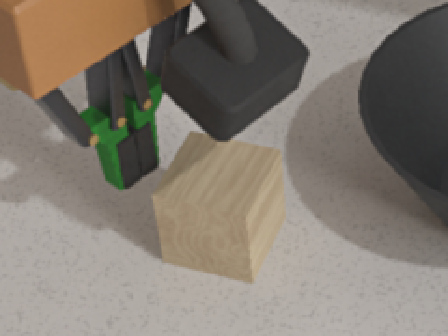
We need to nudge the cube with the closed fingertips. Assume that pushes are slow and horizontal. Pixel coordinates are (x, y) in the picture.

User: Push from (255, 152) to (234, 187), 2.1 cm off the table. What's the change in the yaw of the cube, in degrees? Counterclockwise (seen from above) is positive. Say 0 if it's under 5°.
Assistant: 0
